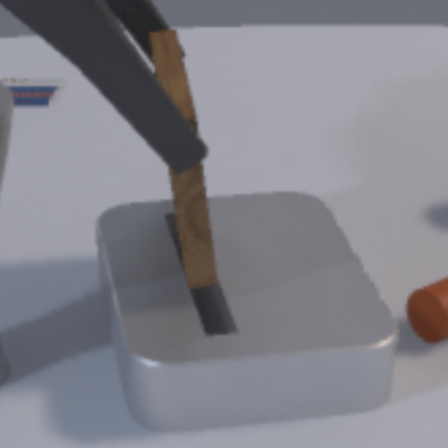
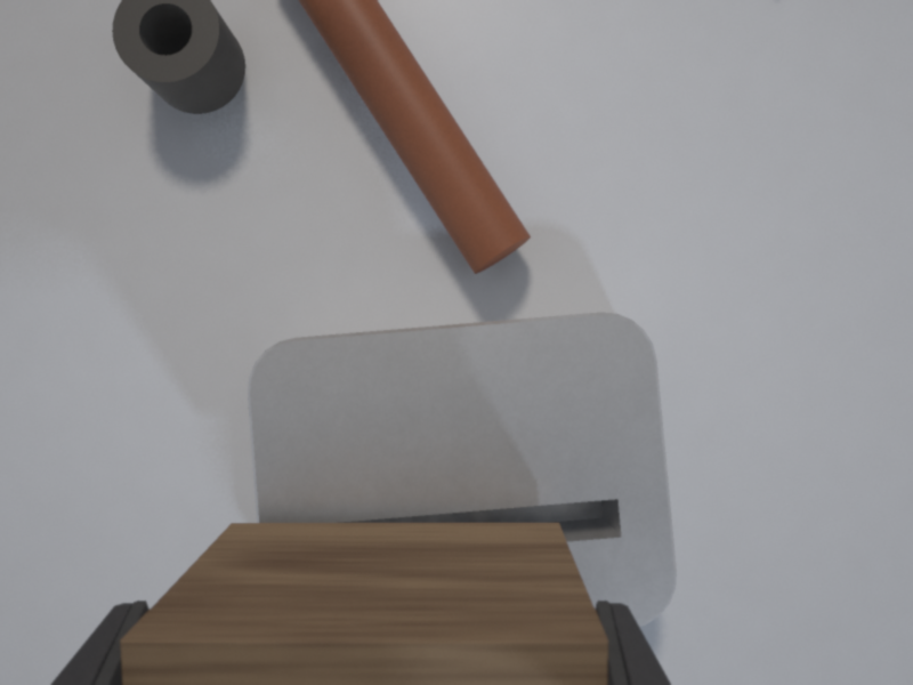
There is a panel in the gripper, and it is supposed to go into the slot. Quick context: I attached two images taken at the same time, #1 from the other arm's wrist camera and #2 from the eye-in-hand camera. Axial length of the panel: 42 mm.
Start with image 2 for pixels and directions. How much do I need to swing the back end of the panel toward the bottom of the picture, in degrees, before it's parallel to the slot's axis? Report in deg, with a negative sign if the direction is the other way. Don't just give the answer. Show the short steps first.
Leading end at (395, 540)
30 mm back along its center line: (376, 619)
If it were straight, that would be at (376, 594)
The difference has a component of 26.0 px toward the bottom of the picture
At about 7.08 px/mm, that's 26.0 / 7.08 = 3.7 mm
Its back end leans asin(3.7 / 30) = 7° that way, so its leading end points toward the top of the picture
=> -7

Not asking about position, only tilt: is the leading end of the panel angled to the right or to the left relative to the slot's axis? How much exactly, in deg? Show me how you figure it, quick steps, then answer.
Leading end at (395, 540)
30 mm back along its center line: (376, 619)
If it were straight, that would be at (376, 594)
The difference has a component of 0.9 px to the left
At about 6.98 px/mm, that's 0.9 / 6.98 = 0.1 mm
Its back end leans asin(0.1 / 30) = 0° that way
=> 0°

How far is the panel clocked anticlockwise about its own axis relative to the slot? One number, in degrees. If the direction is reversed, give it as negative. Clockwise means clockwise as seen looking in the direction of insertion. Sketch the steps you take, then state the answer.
Across its leading end, its midline runs from (232, 540) to (558, 540)
Matched to the slot, that would run from (233, 553) to (558, 527)
So it's rolled about 5° clockwise
=> -5

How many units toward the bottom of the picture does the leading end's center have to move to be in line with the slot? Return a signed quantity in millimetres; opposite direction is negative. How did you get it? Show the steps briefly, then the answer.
Leading end at (395, 540), slot at (462, 531)
Gap along the axis ≈ 4.9 mm
Pushed straight in, it lands at (397, 533)
Its miss has a component of 2.5 px toward the bottom of the picture
Scale that way ≈ 5.19 px/mm
Offset = 2.5 / 5.19 = 0.5 mm
=> -0.5
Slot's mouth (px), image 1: (198, 268)
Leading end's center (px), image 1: (191, 227)
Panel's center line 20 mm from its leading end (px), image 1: (182, 155)
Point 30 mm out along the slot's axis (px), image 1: (199, 155)
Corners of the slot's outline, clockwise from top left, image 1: (163, 214), (192, 211), (238, 333), (205, 336)
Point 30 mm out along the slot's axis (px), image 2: (464, 580)
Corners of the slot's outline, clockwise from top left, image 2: (302, 525), (618, 498), (621, 537), (305, 564)
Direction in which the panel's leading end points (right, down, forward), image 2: [0.00, -0.09, 1.00]
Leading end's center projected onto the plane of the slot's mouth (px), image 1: (191, 244)
